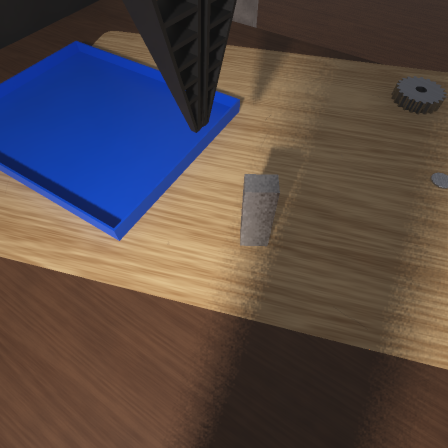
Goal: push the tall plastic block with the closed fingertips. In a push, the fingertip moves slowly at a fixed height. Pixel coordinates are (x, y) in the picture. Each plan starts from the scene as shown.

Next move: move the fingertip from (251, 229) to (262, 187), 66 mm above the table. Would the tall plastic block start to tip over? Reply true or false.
true

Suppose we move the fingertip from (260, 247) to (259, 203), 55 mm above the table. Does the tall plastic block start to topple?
Yes.

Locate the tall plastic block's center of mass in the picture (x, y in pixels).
(257, 213)
